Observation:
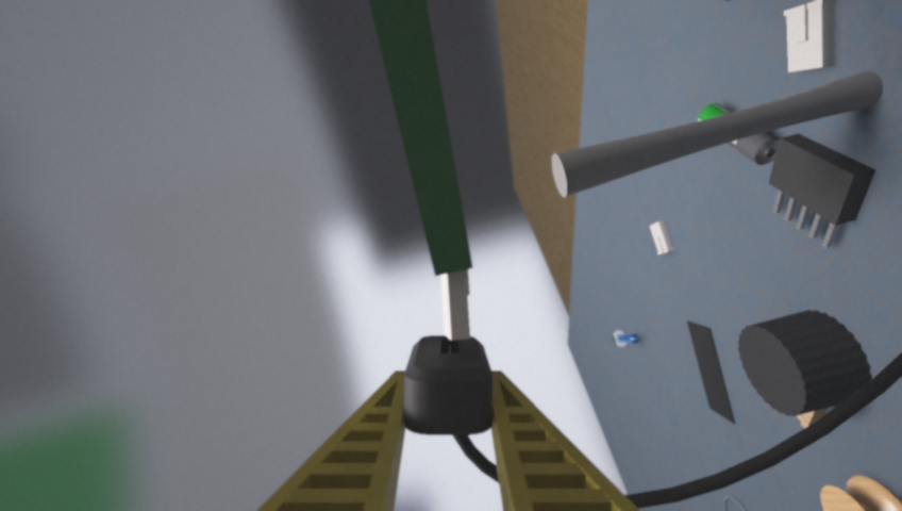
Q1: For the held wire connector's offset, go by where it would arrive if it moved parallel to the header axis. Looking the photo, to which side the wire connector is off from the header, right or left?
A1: Right
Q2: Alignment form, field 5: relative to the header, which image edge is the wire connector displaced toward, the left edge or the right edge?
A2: Right edge
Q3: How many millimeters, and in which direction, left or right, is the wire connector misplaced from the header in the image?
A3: 2.1 mm, right
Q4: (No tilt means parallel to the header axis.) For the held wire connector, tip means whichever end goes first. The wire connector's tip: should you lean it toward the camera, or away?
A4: away
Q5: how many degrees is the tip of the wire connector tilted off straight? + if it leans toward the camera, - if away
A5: +7°
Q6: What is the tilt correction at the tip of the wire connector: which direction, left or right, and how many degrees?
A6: Left, 4°
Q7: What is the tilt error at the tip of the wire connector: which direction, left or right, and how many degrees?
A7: Right, 4°
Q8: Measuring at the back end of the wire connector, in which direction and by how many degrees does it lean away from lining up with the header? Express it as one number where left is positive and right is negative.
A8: +4°
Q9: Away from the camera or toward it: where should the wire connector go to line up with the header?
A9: Away from it
